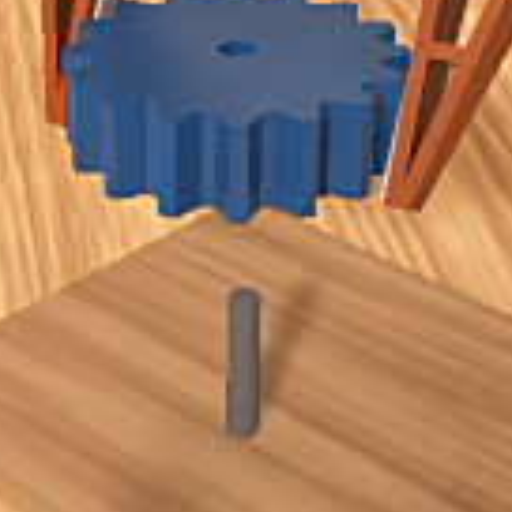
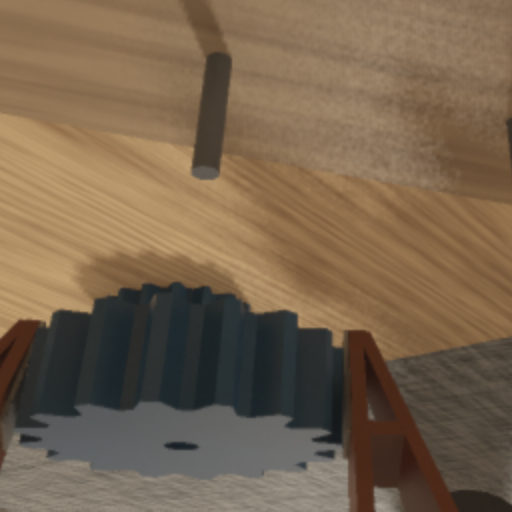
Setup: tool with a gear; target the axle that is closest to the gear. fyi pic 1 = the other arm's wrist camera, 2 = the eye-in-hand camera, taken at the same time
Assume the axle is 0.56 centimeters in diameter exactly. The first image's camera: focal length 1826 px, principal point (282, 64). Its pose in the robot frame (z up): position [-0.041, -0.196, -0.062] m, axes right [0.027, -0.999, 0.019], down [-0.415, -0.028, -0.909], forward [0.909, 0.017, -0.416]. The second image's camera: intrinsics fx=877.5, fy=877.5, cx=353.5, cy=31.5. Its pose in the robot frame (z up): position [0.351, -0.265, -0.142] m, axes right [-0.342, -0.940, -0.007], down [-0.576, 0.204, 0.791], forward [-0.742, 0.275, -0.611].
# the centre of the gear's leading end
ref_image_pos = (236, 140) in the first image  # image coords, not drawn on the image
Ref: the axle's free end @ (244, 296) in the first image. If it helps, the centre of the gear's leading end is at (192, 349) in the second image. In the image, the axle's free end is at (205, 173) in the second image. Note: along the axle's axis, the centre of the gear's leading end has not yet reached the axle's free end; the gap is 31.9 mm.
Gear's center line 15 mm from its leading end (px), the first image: (237, 53)
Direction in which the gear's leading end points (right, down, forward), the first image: [-0.02, 0.91, 0.42]
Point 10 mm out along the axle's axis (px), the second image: (199, 221)
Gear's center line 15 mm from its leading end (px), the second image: (181, 441)
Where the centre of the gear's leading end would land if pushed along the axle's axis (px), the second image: (211, 186)
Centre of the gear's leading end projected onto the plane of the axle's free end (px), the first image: (235, 313)
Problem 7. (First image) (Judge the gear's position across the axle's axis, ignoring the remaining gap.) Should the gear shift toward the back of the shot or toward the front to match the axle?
Toward the back
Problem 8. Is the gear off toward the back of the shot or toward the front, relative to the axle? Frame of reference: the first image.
Toward the front
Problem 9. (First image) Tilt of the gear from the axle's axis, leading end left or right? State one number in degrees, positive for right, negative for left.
0.0
